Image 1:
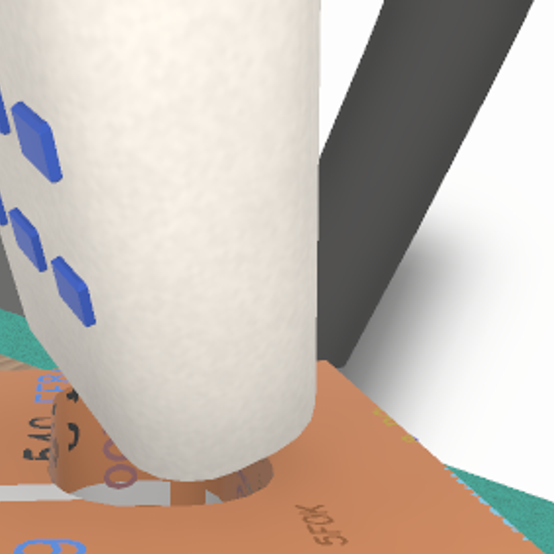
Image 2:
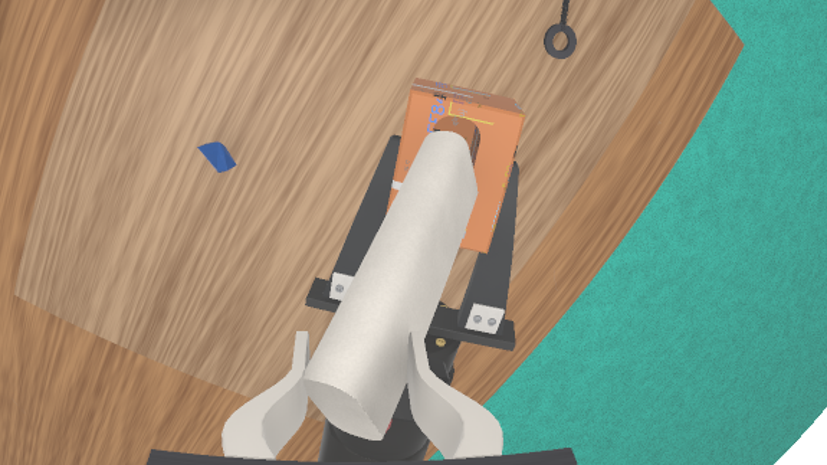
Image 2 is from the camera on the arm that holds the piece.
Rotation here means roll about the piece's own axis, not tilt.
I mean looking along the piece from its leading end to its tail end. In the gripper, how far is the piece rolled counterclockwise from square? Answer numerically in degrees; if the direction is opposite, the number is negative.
-21
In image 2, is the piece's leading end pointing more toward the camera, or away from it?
away
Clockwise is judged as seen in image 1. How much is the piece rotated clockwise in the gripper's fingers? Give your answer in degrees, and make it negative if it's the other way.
-21
